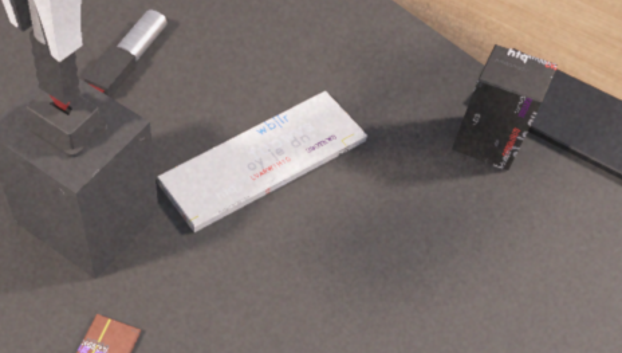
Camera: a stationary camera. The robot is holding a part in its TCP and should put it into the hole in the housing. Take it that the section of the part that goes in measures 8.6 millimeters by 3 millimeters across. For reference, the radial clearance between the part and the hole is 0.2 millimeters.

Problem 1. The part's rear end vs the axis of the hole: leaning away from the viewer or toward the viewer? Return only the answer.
away

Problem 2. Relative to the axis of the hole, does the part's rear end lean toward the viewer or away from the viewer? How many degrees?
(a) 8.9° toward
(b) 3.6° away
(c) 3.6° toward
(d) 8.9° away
b

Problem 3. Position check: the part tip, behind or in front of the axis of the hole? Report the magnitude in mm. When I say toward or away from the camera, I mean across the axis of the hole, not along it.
in front, 0.1 mm

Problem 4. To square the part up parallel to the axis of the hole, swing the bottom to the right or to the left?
right

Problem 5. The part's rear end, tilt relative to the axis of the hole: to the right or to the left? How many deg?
right, 2.5°

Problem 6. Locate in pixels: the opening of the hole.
(61, 106)

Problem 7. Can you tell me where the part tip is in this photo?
(62, 106)

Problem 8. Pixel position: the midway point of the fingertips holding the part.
(46, 35)

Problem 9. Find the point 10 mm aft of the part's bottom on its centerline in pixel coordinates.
(58, 84)

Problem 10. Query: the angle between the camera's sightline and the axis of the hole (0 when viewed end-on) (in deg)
42.3°

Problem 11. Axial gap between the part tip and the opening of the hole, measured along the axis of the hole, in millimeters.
0.2 mm

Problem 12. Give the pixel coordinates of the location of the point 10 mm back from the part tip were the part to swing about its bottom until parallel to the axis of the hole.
(57, 85)

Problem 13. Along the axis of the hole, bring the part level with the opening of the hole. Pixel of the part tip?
(62, 106)
